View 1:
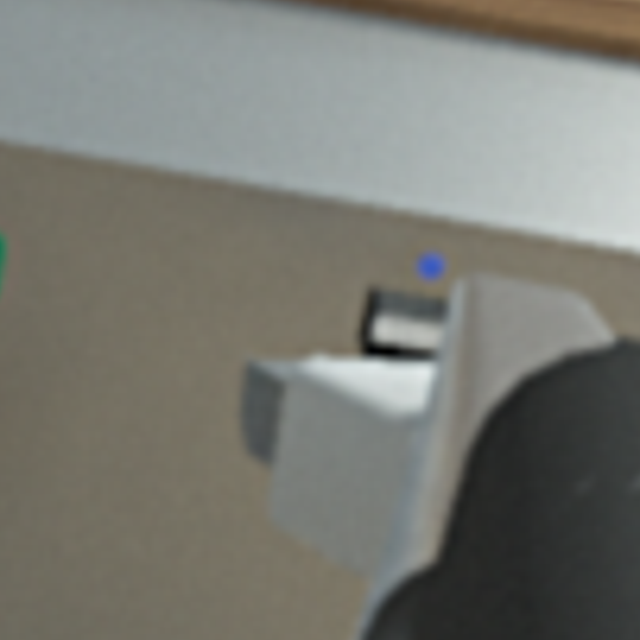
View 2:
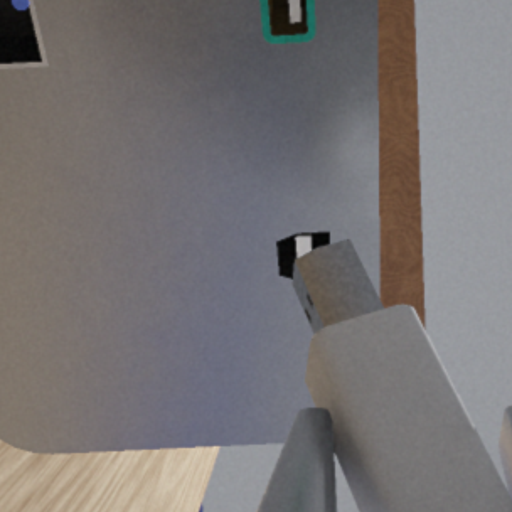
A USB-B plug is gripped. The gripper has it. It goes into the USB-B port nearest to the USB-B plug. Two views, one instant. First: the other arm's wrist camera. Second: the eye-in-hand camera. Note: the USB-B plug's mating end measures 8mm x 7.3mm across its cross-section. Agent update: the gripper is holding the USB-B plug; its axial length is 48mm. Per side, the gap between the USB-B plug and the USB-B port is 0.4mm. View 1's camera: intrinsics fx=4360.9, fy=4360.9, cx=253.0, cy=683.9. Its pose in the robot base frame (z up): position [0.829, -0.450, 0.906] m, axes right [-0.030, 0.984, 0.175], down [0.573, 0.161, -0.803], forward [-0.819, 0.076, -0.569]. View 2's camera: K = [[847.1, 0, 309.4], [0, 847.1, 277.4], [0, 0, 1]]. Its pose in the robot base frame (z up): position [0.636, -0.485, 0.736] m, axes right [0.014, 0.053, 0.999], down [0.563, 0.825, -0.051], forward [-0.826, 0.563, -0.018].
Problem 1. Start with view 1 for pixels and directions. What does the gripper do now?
Tilt the USB-B plug's back end 27 degrees left and 17 degrees away from the camera, pivoting on its tip. Turn it 2 degrees counterclockwise, as seen from its back end. Move the USB-B plug 9.8 mm right and 4.1 mm away from the camera. Then guide it straight in.
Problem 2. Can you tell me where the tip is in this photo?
x=285, y=407
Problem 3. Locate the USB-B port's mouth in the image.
x=413, y=339
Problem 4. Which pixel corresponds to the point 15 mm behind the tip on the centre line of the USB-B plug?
x=374, y=456
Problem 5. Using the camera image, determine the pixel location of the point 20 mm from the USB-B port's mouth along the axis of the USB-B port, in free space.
x=413, y=473
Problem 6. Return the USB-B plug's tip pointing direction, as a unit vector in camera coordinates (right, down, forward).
[-0.43, -0.29, 0.86]
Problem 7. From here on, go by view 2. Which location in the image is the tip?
x=319, y=263
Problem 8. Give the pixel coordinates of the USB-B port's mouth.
x=304, y=257
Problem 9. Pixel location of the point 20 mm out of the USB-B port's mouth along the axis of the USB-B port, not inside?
x=305, y=340
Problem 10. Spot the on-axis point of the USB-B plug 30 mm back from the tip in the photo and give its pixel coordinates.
x=419, y=478
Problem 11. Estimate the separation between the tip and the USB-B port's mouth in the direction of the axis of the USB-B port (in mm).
17.6 mm
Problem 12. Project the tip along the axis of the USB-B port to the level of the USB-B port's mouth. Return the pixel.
x=316, y=196
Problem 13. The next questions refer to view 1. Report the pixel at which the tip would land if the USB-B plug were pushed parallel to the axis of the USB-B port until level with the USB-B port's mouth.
x=290, y=292
